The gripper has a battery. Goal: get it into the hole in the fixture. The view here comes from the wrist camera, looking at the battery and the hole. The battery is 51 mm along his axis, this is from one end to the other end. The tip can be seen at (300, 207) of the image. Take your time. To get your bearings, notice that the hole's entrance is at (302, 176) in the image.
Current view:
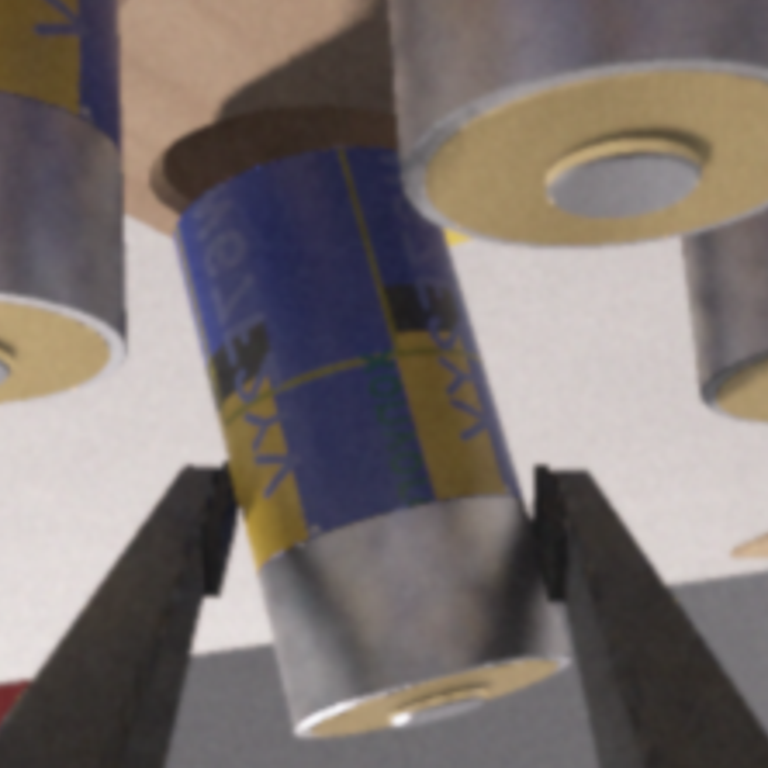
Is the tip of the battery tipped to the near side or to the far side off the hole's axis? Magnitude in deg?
0°
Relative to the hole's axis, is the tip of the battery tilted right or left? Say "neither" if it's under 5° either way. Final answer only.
Left
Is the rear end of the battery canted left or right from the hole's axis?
Right
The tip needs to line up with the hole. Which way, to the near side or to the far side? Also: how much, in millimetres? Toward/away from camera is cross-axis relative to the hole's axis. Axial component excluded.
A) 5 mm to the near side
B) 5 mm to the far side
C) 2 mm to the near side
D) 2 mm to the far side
B
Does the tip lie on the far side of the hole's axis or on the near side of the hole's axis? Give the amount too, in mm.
5 mm to the near side
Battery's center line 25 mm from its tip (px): (365, 443)
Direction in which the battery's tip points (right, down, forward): [-0.25, -0.93, 0.28]
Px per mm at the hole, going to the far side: 4.1
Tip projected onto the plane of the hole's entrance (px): (297, 154)
